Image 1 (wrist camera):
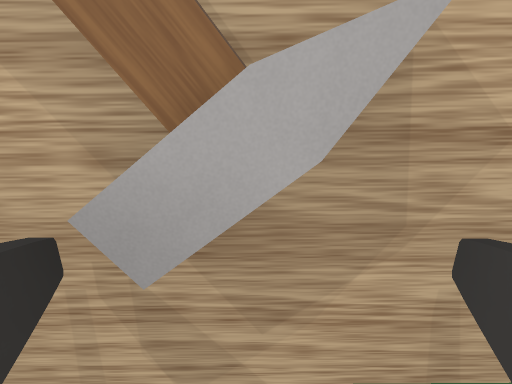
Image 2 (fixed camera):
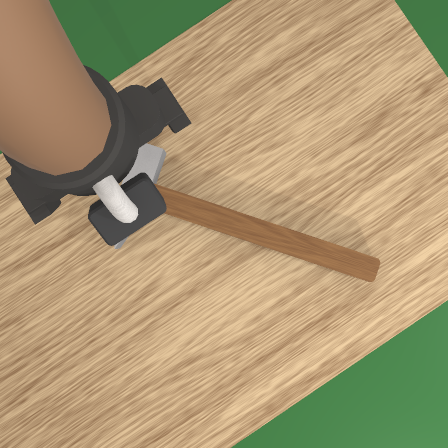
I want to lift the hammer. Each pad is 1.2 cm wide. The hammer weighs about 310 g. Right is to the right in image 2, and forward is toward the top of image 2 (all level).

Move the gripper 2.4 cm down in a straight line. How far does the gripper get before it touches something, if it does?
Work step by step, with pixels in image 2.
Path of the gripper's tip: (112, 160) to (118, 164)
Height above the table: 0.8 cm to -1.6 cm
After 0.9 cm, a finger hits the table at (52, 195).
Answer: About 0.9 cm
